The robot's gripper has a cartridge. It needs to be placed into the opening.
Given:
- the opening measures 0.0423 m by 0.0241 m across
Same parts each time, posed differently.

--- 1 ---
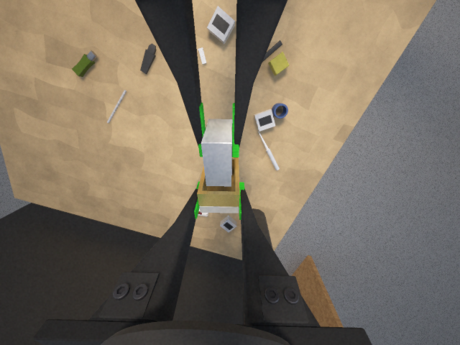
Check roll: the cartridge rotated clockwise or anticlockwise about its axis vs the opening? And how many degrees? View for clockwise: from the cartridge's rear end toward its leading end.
0°
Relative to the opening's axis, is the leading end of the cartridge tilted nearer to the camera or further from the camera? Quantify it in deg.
0°
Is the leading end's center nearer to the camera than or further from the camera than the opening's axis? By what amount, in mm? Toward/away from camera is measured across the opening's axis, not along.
0.0 mm

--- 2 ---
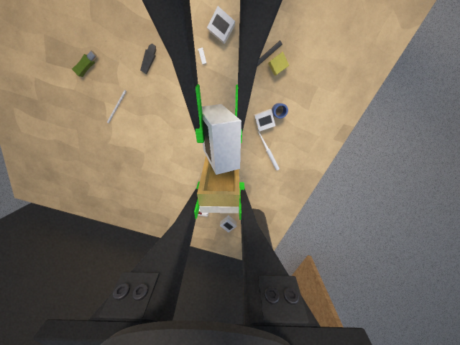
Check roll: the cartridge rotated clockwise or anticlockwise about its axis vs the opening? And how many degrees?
22° anticlockwise
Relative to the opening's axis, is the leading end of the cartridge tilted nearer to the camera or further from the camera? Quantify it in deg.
2° nearer
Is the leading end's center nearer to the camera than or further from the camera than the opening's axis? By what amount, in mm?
3.3 mm further

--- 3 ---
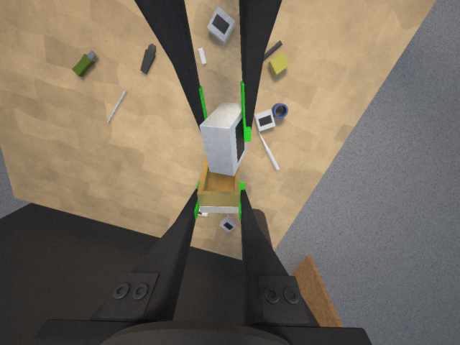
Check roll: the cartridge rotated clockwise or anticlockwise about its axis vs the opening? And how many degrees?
19° clockwise
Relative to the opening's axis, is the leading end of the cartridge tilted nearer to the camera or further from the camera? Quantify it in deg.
2° further
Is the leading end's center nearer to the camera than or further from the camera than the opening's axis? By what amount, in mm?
0.7 mm further

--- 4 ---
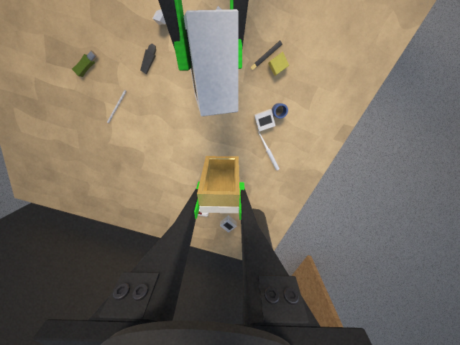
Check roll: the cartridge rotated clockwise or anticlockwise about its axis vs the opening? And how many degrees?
15° anticlockwise
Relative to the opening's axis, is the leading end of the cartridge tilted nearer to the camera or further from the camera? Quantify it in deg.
0°
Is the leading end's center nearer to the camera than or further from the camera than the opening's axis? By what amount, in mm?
7.7 mm nearer

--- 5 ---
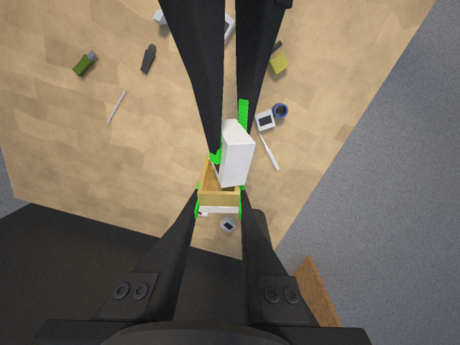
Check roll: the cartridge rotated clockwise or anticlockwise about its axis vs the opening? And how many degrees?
20° anticlockwise
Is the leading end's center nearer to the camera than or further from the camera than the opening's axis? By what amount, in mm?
0.8 mm nearer

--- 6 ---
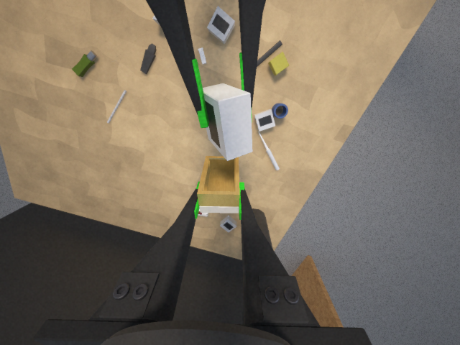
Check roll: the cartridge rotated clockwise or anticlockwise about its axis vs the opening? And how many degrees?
27° anticlockwise
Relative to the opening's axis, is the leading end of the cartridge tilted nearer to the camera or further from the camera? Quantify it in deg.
1° nearer
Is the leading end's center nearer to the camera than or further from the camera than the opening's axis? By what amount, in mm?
0.5 mm nearer

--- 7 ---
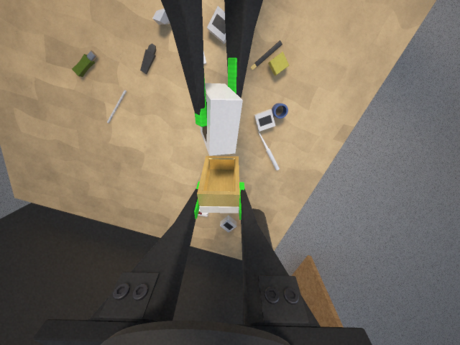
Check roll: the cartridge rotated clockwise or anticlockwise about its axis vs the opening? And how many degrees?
18° anticlockwise
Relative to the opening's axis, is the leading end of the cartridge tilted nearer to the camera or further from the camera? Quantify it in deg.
0°
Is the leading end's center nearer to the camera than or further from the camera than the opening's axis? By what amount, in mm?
8.0 mm further

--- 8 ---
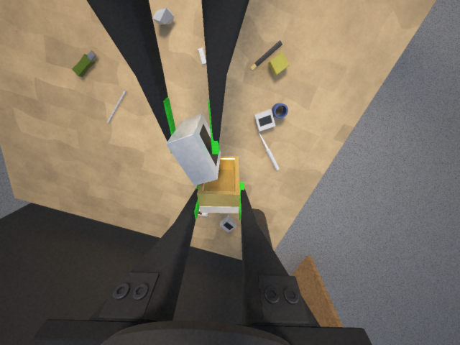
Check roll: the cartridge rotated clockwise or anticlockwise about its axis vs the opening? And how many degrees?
0°
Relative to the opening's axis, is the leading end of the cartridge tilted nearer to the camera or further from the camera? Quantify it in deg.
5° nearer
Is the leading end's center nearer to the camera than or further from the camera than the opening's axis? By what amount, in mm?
0.1 mm nearer
